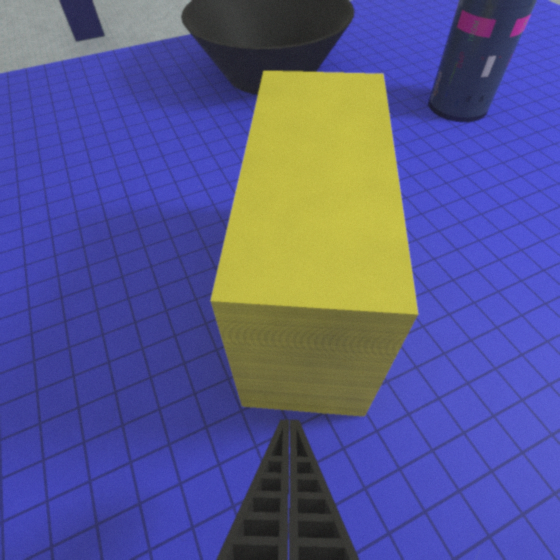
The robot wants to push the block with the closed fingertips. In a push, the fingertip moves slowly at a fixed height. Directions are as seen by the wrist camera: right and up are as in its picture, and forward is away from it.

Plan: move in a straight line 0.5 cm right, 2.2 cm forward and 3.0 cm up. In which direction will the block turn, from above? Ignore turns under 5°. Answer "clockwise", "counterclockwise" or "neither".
neither
